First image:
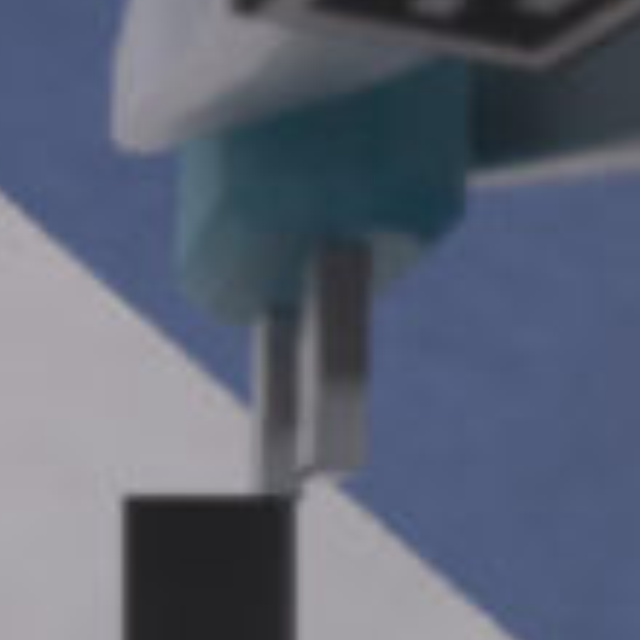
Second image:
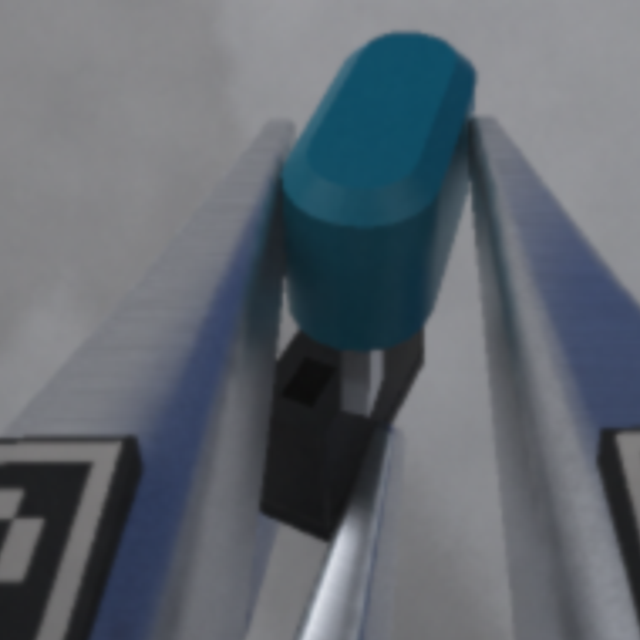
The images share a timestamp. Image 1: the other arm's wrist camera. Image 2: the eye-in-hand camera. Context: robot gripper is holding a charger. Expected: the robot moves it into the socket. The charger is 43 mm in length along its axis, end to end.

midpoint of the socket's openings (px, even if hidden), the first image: (213, 520)
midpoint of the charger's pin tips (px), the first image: (301, 491)
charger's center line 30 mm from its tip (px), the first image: (311, 144)
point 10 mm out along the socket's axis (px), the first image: (213, 402)
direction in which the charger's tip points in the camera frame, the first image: [-0.04, 0.99, -0.14]
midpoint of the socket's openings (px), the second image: (343, 328)
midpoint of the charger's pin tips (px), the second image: (382, 337)
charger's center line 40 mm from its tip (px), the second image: (387, 119)
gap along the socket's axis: 2 mm
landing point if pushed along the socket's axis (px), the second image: (382, 348)
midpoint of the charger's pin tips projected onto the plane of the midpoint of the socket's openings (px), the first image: (301, 518)
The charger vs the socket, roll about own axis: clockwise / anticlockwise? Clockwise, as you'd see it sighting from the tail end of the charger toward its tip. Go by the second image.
anticlockwise
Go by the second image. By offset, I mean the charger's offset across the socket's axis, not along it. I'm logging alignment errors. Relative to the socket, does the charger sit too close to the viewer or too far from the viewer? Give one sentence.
It sits too close to the viewer.
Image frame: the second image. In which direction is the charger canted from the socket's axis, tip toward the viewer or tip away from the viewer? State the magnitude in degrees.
away, 1 degree
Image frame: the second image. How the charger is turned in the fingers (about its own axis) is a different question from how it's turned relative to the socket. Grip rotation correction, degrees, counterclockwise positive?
+15°
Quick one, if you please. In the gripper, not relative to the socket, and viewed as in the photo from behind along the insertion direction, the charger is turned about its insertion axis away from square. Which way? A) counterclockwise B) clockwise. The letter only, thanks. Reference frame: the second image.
B
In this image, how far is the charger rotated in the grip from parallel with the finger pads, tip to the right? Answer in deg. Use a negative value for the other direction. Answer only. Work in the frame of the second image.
-2
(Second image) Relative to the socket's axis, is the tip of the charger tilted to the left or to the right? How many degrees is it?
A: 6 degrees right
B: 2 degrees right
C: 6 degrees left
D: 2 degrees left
D
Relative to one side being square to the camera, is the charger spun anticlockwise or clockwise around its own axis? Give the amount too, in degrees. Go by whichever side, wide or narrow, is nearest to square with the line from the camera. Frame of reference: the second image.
clockwise, 14 degrees
